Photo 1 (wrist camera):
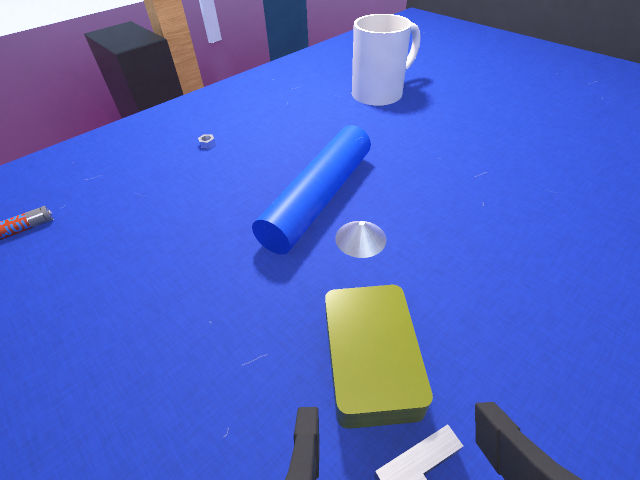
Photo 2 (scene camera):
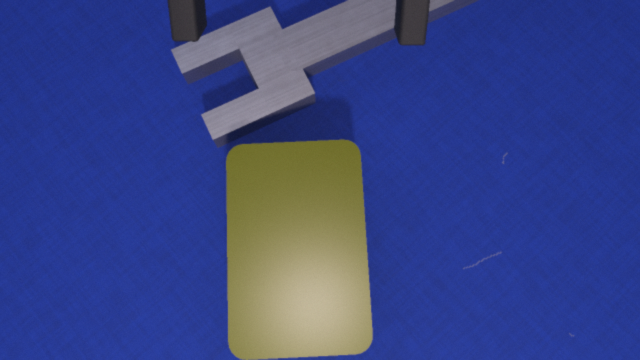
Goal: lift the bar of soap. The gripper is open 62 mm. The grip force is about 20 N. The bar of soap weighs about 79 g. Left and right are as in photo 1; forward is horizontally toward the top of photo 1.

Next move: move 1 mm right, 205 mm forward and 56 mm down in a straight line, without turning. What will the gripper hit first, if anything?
The plastic rod
